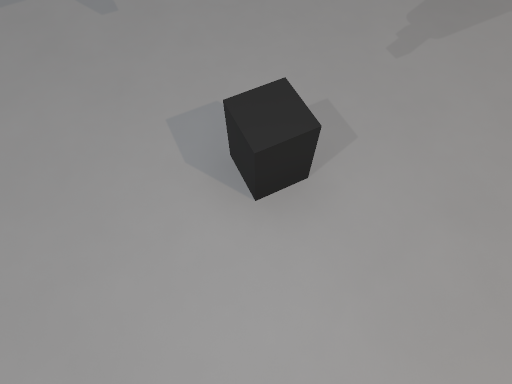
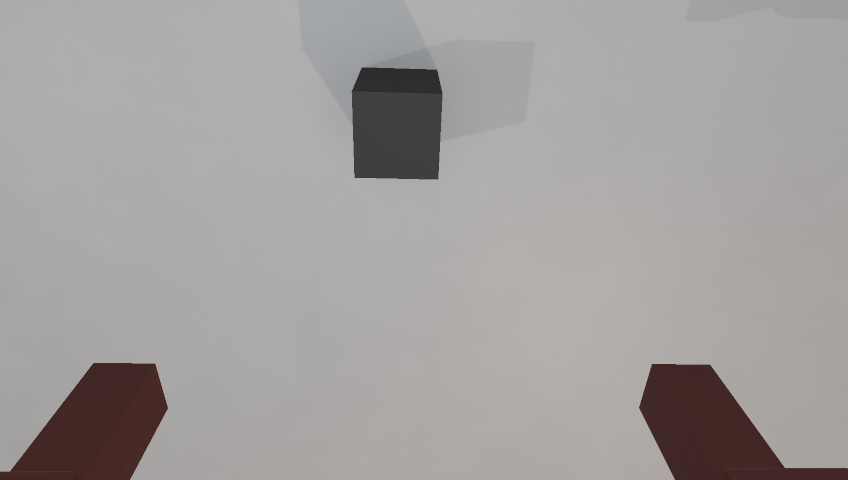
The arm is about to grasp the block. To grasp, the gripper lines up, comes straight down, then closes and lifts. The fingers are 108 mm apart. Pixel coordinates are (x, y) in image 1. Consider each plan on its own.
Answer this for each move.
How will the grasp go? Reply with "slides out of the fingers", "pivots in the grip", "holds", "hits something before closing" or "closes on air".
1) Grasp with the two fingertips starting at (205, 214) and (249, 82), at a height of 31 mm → slides out of the fingers
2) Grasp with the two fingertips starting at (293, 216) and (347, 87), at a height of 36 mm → slides out of the fingers
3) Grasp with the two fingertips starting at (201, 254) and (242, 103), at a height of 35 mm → slides out of the fingers
